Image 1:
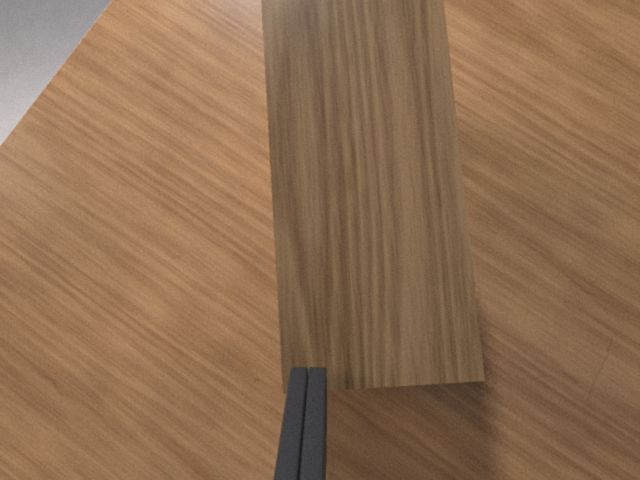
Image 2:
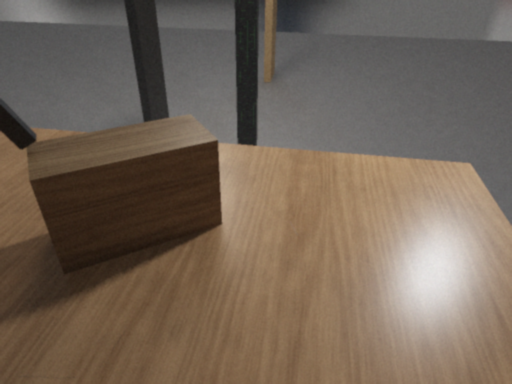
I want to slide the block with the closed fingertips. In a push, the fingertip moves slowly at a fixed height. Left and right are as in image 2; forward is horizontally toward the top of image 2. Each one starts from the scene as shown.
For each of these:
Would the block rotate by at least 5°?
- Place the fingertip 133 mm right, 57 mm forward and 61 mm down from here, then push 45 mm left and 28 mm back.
No.
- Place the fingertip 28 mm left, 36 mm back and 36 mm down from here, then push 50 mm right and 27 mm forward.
No.
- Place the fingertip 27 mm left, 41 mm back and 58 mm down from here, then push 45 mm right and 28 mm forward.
No.
